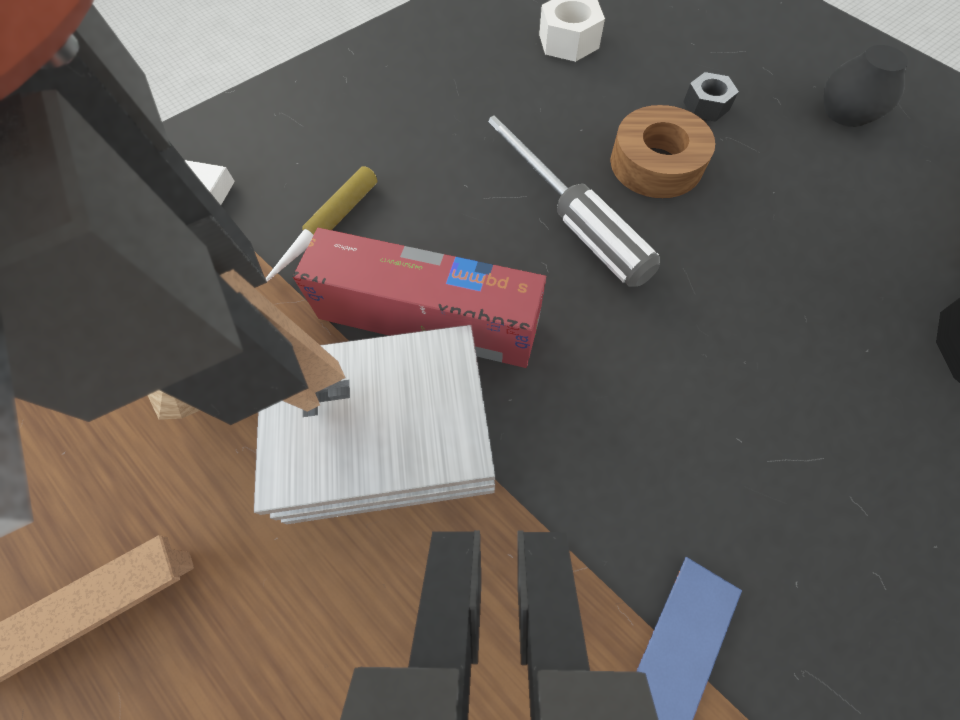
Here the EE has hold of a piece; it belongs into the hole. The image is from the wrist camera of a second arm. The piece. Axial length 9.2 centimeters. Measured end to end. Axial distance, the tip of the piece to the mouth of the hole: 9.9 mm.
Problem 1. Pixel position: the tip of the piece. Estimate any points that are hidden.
[320, 380]
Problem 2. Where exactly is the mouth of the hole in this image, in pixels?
[326, 392]
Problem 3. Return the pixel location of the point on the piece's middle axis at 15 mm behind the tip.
[308, 372]
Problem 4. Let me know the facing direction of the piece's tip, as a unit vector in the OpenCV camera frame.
[0.00, 0.24, 0.97]
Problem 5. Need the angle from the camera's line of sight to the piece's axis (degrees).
21
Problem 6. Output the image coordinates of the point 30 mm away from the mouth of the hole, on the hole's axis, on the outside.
[302, 361]
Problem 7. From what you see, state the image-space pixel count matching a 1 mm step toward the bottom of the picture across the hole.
2.2
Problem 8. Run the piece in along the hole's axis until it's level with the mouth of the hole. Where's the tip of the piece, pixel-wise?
[327, 389]
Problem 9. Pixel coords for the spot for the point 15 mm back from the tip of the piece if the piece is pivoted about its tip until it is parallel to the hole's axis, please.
[308, 364]
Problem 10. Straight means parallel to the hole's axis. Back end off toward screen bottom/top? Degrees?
Toward screen bottom, 12°
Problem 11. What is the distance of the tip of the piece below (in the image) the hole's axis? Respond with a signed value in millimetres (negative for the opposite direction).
-1
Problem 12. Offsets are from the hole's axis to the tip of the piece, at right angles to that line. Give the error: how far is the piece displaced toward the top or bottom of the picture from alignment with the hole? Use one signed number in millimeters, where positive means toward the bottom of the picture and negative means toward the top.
-1 mm
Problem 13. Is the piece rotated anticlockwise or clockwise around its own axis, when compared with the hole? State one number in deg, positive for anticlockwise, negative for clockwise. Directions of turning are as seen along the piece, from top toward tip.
19
